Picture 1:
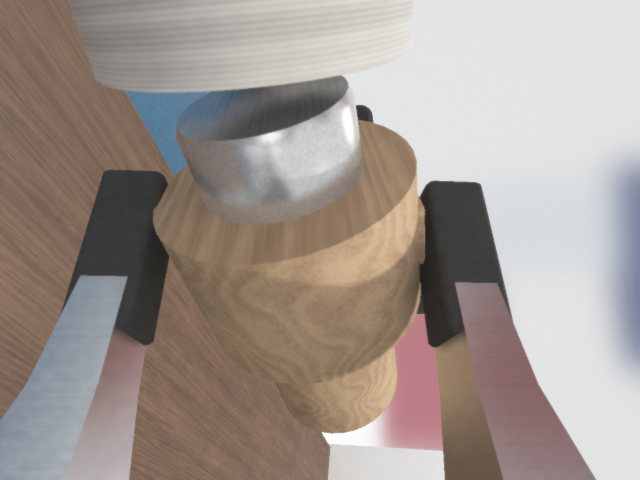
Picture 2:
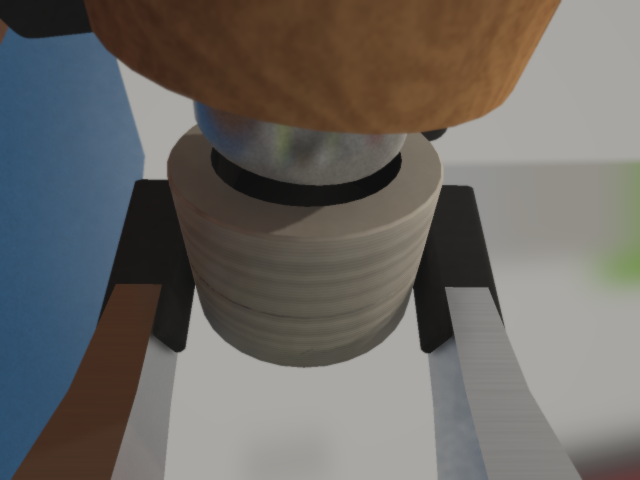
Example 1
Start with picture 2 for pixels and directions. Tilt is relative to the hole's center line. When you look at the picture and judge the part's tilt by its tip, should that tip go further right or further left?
The tip should go further right.

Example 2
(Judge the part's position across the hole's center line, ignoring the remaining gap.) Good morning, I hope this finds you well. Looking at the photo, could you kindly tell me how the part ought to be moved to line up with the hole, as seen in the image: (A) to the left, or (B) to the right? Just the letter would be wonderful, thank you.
B

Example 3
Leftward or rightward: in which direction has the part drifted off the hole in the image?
Leftward

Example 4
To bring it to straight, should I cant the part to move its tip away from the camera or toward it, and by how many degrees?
Tip toward the camera, 7°

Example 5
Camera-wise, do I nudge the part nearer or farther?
farther

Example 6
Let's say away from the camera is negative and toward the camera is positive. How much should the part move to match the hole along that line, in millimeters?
-2.7 mm

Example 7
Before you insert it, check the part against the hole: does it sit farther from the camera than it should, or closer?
Closer
